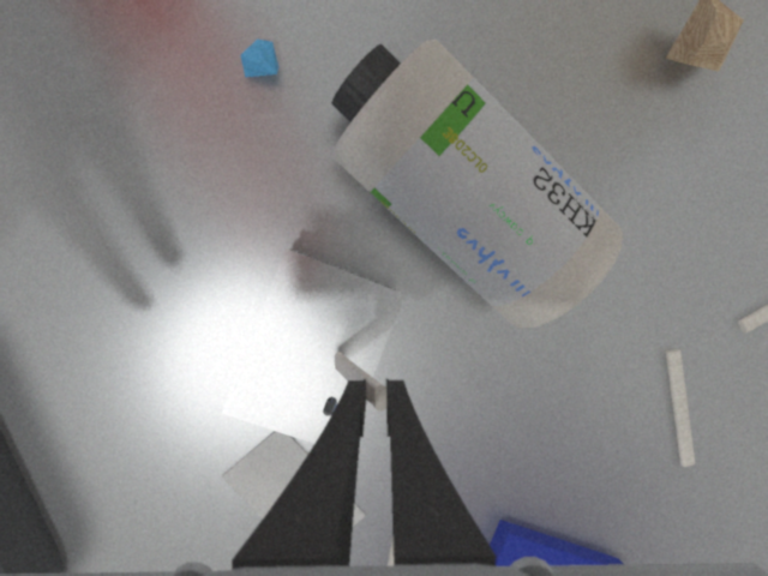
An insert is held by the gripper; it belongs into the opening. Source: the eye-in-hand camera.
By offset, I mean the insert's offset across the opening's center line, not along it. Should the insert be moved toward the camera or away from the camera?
away from the camera
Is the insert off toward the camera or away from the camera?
toward the camera
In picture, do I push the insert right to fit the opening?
No
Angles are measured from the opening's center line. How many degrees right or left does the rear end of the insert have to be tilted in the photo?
10° left.
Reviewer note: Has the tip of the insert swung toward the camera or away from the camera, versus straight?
The tip has swung 3° away from the camera.
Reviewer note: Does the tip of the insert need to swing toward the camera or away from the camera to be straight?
The tip needs to swing 3° toward the camera.
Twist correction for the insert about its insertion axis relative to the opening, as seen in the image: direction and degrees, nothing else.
clockwise 23°
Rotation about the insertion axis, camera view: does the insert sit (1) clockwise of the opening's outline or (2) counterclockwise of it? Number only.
2
